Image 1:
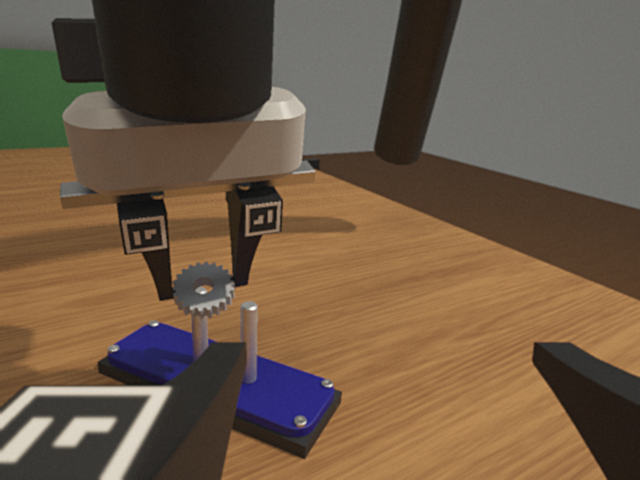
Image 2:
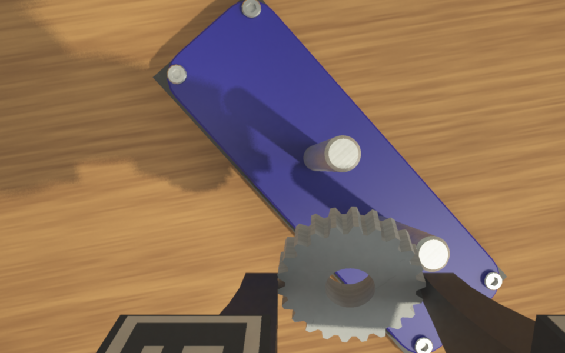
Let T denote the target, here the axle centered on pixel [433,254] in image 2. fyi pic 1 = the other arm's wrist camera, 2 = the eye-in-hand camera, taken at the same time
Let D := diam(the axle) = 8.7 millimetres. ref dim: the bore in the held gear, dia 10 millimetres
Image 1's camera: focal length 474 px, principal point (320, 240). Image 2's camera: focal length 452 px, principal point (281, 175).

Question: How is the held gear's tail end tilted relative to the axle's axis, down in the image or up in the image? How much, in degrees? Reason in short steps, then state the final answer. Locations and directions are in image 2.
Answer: Leading end at (348, 265)
10 mm back along its center line: (350, 298)
If it were straight, that would be at (359, 277)
The difference has a component of 22.3 px down in the image
At about 5.17 px/mm, that's 22.3 / 5.17 = 4.3 mm
Its tail end leans asin(4.3 / 10) = 25° that way, so its leading end points up in the image
Final answer: 25° down

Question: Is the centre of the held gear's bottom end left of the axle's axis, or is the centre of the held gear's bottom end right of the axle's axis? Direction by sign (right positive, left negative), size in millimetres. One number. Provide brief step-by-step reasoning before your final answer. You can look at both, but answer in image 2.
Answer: Leading end at (348, 265), axle at (433, 254)
Gap along the axis ≈ 9.8 mm
Pushed straight on, it lands at (339, 256)
Its miss has a component of 94.0 px left
Scale that way ≈ 4.16 px/mm
Offset = 94.0 / 4.16 = 22.6 mm
Final answer: -22.6
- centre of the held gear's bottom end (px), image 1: (204, 293)
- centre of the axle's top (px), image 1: (249, 304)
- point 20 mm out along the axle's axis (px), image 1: (249, 269)
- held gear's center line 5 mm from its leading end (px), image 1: (203, 287)
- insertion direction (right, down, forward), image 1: [-0.06, 0.93, 0.36]
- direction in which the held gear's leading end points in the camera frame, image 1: [-0.10, 0.67, 0.74]
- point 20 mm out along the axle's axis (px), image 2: (474, 274)
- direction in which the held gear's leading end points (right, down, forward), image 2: [0.08, -0.45, 0.89]
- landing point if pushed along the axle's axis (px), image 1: (205, 311)

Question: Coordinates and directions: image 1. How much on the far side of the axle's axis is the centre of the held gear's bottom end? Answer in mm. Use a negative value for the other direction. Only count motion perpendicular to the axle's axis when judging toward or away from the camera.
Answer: -5.1

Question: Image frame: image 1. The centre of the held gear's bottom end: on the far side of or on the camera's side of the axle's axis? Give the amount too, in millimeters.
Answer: 5.1 mm to the camera's side
